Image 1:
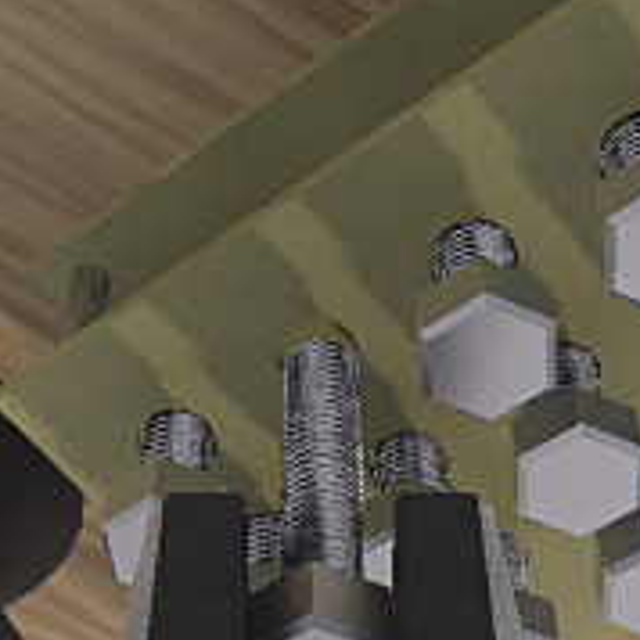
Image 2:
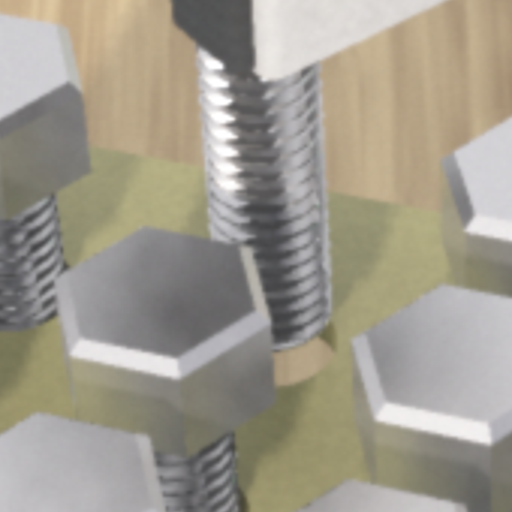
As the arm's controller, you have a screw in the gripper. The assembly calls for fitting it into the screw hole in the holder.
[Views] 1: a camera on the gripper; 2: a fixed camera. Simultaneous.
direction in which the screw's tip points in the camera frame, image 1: [0.02, -0.67, 0.74]
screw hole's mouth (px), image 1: (318, 355)
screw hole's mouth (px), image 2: (272, 341)
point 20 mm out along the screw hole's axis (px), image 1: (317, 465)
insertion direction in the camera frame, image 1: [0.02, -0.67, 0.74]
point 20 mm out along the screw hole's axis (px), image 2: (257, 112)
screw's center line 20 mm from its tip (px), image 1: (321, 481)
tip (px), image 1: (322, 368)
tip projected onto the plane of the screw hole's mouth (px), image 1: (322, 354)
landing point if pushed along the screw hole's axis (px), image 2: (276, 345)
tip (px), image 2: (274, 316)
